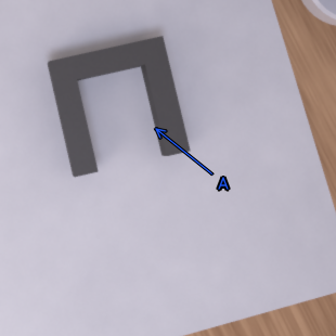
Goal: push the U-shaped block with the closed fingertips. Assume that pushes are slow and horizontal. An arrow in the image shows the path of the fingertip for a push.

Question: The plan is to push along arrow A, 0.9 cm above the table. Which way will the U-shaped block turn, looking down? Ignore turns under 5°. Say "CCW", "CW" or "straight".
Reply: straight
